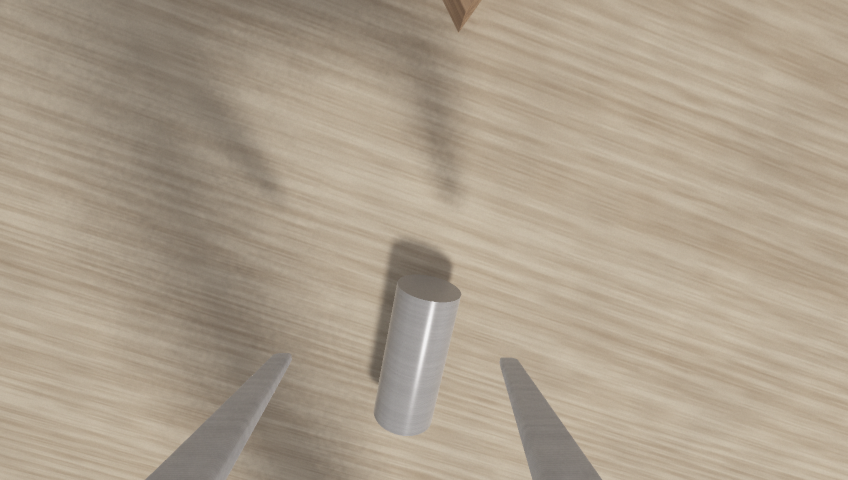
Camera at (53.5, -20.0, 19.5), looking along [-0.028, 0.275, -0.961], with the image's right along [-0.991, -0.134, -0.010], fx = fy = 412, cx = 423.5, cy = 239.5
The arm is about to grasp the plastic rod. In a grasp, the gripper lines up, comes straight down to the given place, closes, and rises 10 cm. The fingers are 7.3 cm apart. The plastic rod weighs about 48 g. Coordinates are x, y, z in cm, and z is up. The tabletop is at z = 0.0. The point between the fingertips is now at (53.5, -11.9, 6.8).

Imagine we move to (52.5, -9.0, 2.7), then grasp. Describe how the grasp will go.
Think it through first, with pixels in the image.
Open fingertips: (338, 364) and (494, 367)
Their height above the table: 2.7 cm
Way in: clear.
The fingers overlap it by 0.4 cm from their tips.
They meet a corner or a slope.
That's too steep for friction to hold.
Answer: It slips out of the fingers as they lift.

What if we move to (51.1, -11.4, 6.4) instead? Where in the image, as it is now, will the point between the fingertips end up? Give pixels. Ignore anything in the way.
(460, 373)

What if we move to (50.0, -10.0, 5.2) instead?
(479, 389)

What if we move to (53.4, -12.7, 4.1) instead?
(406, 305)

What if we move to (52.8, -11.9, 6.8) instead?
(416, 361)

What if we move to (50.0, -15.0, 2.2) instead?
(491, 250)

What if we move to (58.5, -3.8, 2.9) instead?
(282, 445)
